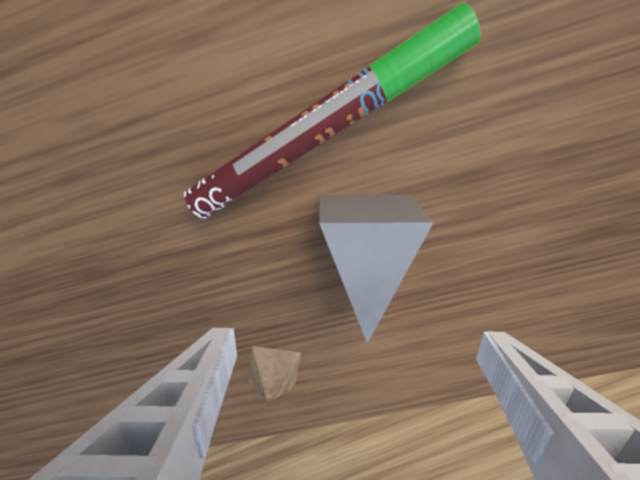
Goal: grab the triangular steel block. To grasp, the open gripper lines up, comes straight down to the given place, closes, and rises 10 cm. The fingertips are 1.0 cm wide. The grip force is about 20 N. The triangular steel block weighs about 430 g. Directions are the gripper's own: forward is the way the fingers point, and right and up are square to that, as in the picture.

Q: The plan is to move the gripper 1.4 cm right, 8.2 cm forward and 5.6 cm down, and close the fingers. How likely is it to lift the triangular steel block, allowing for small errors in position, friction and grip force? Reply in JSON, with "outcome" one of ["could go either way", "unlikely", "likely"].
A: {"outcome": "could go either way"}

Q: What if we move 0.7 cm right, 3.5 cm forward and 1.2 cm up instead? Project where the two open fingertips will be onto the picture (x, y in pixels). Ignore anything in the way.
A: (275, 243) and (462, 246)

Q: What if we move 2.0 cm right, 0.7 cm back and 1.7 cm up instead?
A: (307, 308) and (595, 312)
